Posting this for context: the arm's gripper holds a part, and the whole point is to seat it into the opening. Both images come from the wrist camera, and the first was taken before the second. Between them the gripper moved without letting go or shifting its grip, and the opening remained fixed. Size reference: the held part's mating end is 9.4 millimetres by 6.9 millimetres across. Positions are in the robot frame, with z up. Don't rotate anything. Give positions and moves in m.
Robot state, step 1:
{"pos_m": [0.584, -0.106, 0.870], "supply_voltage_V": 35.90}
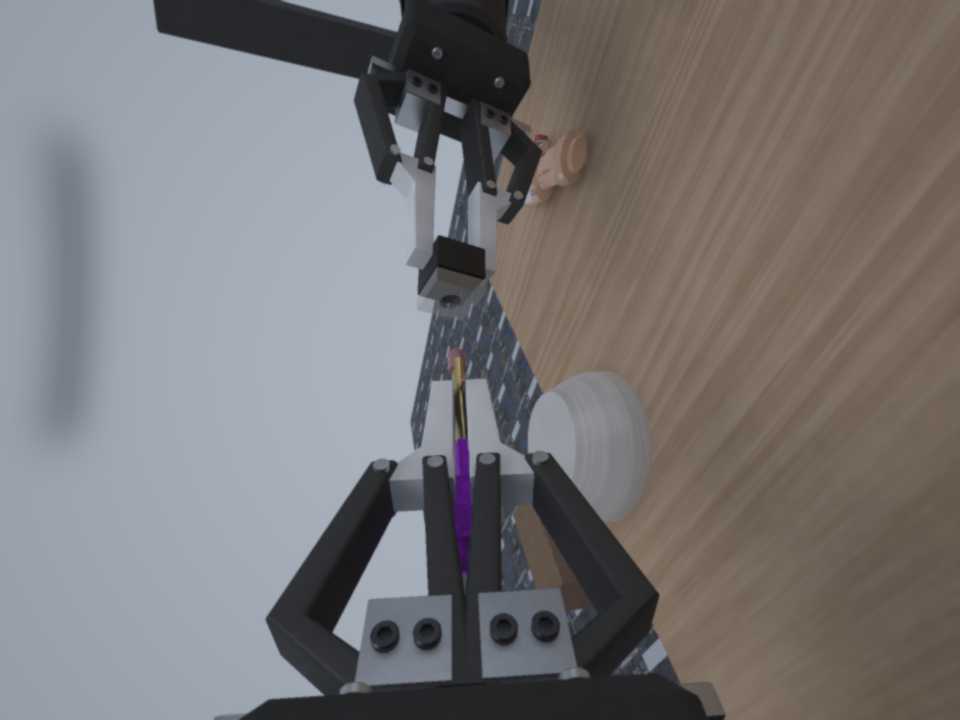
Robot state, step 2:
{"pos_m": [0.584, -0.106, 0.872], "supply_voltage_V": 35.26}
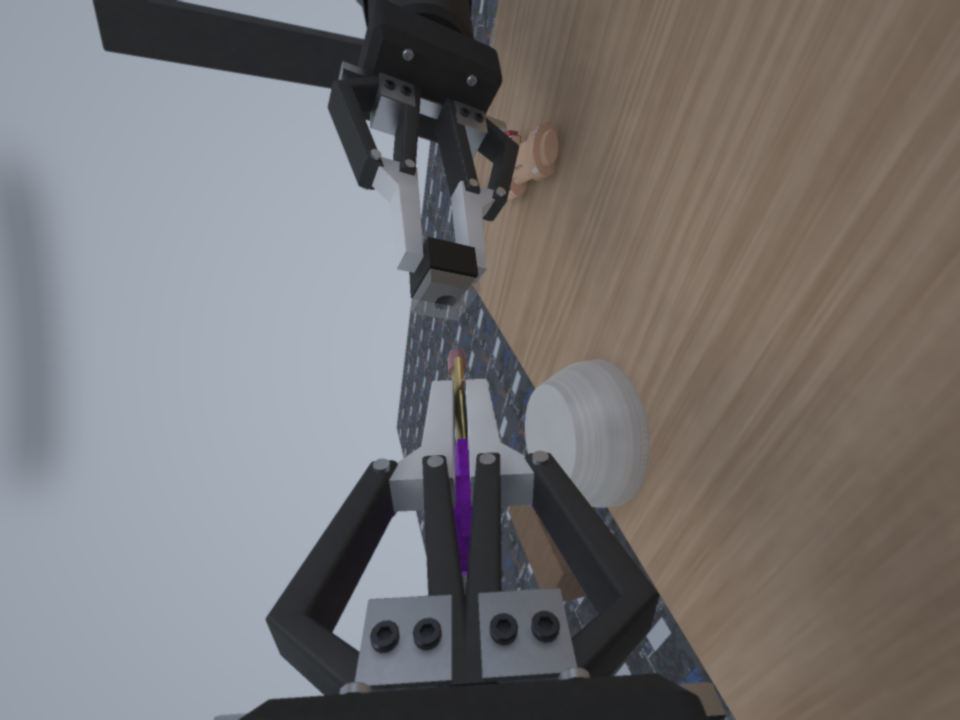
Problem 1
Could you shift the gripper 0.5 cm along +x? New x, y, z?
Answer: [0.589, -0.106, 0.872]
